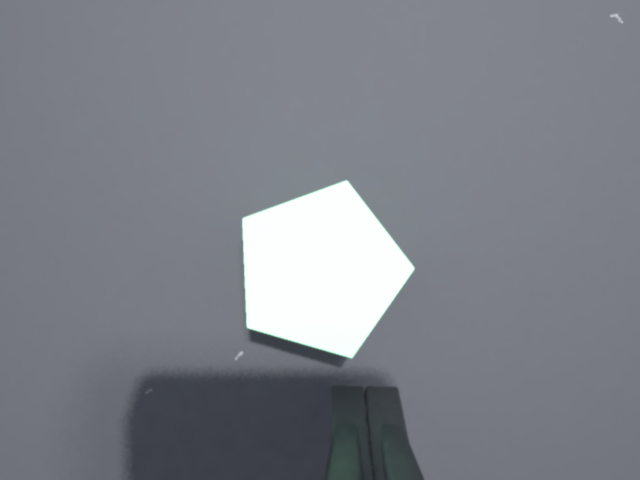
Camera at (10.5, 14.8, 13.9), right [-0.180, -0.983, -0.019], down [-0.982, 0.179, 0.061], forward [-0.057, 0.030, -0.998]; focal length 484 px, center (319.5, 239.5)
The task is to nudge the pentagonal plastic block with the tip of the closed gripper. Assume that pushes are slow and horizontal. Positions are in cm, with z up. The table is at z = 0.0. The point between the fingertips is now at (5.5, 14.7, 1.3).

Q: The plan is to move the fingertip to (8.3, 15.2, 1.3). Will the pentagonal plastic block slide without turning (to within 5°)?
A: Yes.

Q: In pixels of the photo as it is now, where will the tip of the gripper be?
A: (327, 294)
